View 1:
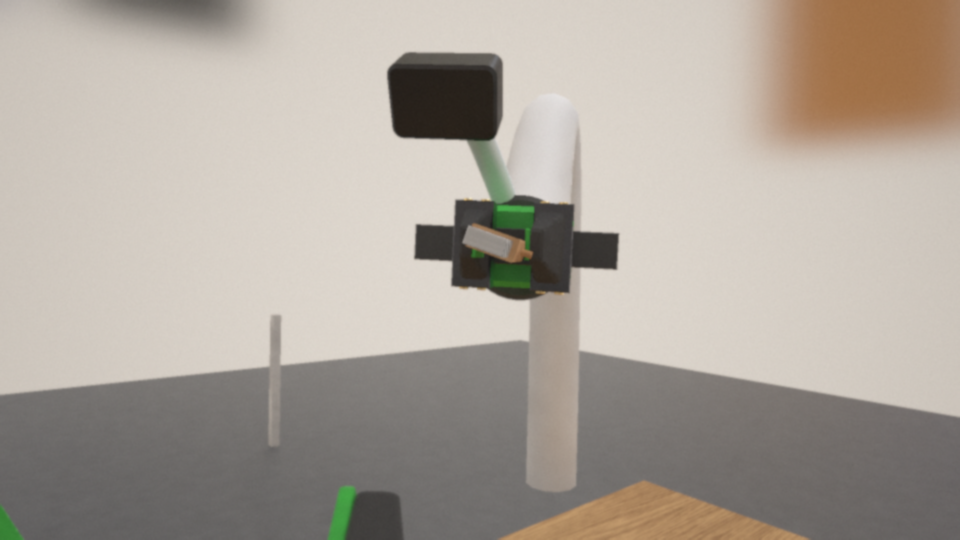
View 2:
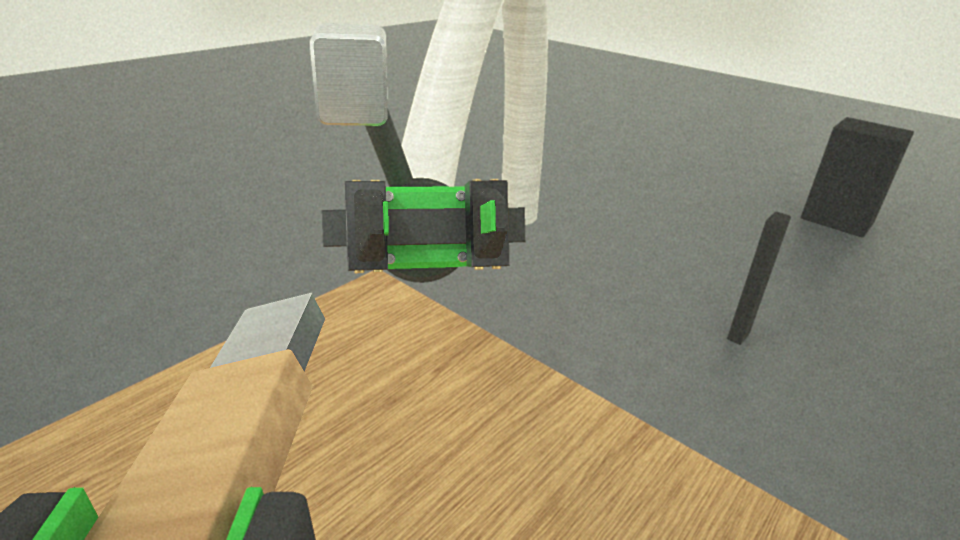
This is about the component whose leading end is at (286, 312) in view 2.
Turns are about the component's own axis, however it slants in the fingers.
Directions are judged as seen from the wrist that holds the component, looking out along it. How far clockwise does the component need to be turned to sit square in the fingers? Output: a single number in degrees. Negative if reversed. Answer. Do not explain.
17
